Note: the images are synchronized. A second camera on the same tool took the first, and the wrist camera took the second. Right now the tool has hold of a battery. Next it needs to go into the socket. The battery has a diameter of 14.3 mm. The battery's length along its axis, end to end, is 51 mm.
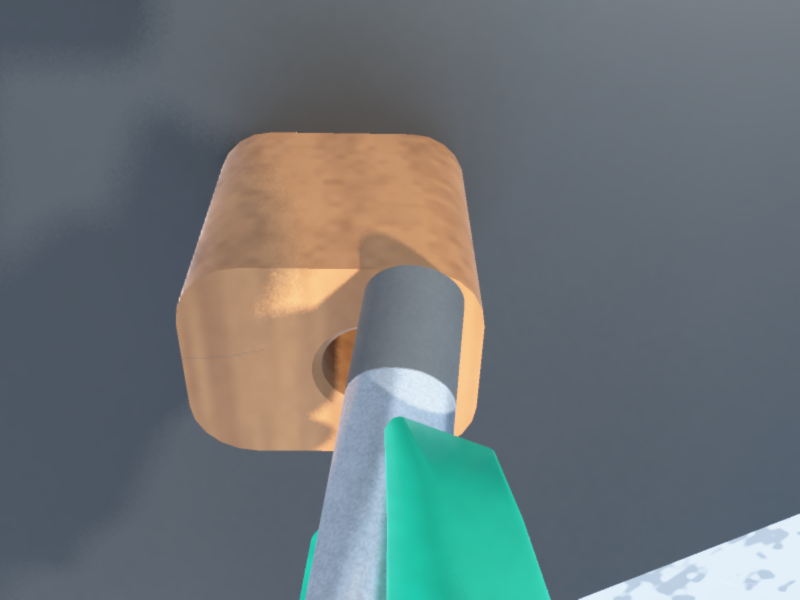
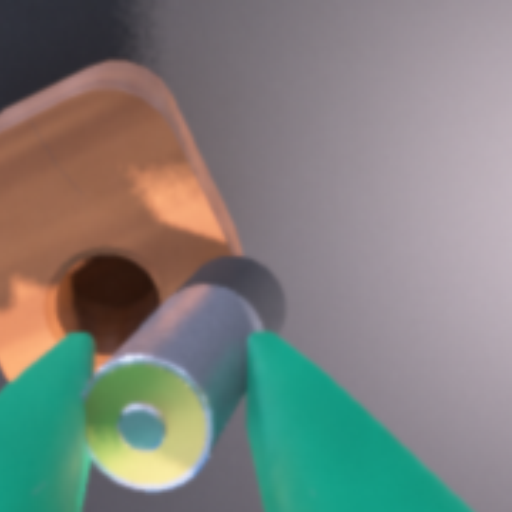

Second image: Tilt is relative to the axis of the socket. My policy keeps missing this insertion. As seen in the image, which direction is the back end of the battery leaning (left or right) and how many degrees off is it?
Left, 13 degrees
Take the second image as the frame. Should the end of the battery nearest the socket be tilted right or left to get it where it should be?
left
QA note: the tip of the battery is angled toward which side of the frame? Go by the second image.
Right
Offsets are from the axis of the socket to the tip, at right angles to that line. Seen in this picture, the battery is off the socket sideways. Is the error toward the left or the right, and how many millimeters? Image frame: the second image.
Toward the right, 17.7 mm
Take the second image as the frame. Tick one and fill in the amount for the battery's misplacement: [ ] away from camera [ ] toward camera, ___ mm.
Toward camera, 1.1 mm
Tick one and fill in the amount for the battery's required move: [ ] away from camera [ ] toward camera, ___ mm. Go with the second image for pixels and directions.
Away from camera, 1.1 mm
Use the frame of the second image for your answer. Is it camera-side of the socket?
Yes.
